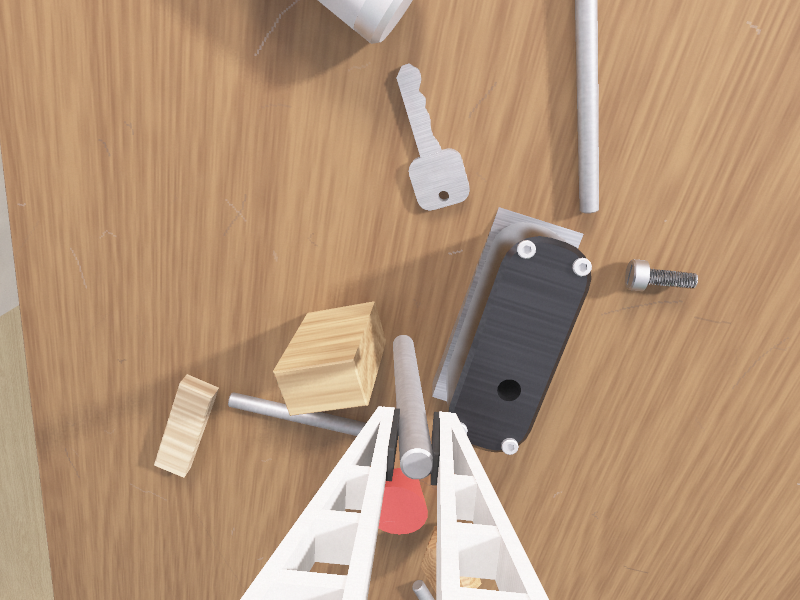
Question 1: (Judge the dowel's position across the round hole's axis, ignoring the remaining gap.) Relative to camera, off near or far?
Near

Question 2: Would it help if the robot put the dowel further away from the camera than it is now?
Yes

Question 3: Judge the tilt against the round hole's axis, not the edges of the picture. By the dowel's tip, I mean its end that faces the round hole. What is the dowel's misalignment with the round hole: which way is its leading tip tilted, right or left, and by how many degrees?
Left, 6 degrees

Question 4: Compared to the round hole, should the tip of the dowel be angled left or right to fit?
Right.

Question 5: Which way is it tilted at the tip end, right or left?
left

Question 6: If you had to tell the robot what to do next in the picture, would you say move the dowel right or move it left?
I'd say move it right.

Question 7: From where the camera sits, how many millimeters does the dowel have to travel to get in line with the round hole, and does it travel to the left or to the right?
33 mm, to the right

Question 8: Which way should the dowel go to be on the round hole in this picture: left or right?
right
